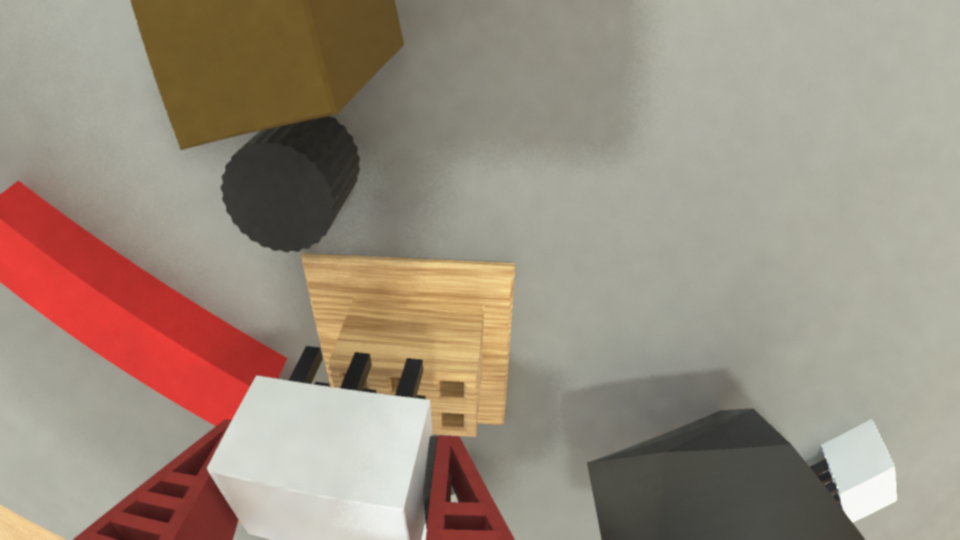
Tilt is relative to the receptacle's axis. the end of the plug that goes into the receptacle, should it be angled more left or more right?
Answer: left
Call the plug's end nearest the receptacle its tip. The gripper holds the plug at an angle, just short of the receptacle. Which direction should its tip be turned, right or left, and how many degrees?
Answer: Left, 2.9 degrees
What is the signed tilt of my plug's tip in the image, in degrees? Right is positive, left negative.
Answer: 2.9°
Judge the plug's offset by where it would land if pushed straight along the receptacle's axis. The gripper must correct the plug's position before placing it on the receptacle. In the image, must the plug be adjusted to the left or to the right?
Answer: To the right
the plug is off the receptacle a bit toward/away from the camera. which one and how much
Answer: toward, 10.0 mm
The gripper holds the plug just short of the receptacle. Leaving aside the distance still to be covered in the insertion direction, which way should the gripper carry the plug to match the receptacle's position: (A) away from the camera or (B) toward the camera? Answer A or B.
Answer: A
